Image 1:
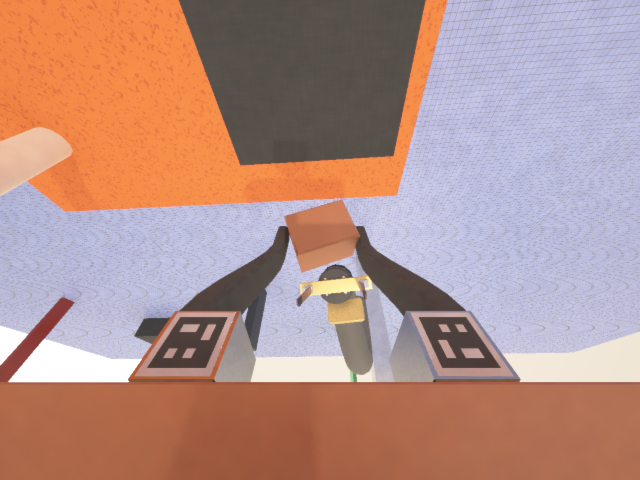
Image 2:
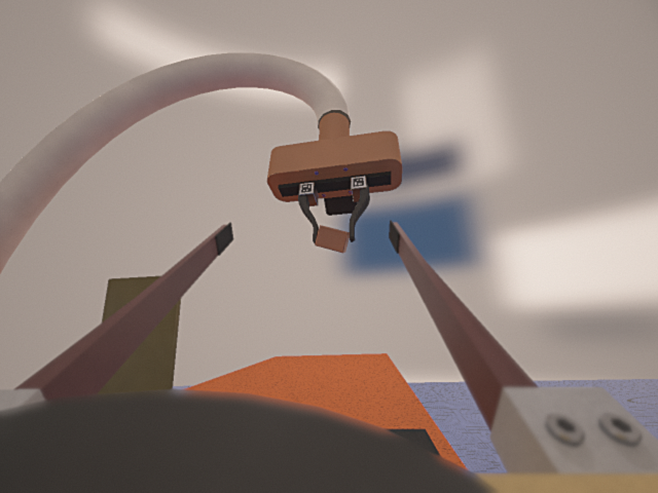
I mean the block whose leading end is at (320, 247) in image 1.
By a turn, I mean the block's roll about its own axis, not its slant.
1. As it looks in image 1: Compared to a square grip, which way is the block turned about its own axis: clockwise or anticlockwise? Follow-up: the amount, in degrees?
Anticlockwise, 19 degrees
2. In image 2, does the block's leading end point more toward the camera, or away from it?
Toward
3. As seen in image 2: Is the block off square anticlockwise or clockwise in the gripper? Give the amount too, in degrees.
Clockwise, 19 degrees
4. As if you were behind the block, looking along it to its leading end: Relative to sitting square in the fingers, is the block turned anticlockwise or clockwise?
Anticlockwise
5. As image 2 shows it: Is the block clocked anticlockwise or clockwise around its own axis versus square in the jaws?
Clockwise
